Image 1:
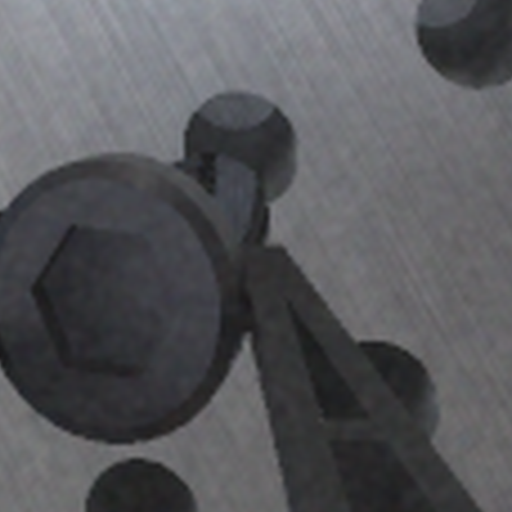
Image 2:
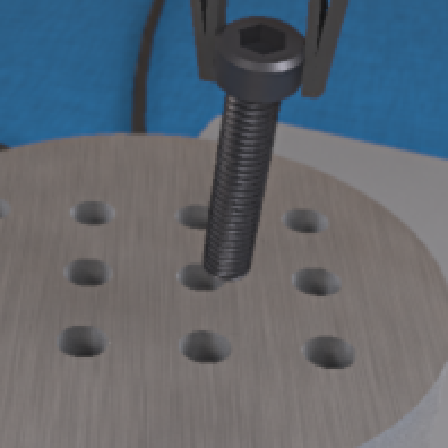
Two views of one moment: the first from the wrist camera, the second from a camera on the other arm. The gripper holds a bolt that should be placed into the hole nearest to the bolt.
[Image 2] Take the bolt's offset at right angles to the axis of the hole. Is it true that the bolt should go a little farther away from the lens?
Yes
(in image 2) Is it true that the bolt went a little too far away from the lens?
No
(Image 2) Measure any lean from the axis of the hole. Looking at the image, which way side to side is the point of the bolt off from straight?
Left
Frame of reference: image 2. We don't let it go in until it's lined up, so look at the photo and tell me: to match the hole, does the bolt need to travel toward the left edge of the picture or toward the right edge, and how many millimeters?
Toward the left edge, 3.2 mm
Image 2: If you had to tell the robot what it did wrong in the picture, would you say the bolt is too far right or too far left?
I'd say it's too far right.
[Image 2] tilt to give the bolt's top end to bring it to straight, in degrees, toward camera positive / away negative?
-12°
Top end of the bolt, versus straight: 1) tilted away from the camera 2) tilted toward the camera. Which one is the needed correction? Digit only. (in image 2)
1
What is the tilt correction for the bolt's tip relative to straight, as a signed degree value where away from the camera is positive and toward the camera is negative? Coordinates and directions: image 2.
-12°
